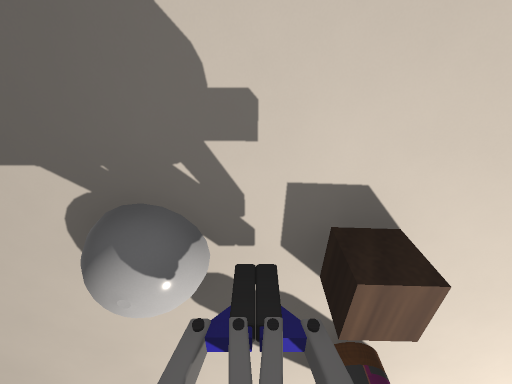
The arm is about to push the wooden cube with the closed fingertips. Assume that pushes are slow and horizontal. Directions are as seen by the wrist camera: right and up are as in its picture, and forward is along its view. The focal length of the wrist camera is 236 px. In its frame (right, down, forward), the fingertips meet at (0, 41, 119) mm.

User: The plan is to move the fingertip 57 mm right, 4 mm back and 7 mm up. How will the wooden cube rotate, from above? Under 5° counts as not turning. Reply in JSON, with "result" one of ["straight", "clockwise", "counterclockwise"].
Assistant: {"result": "clockwise"}

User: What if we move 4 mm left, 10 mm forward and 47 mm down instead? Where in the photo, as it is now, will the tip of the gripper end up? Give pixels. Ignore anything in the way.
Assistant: (249, 352)
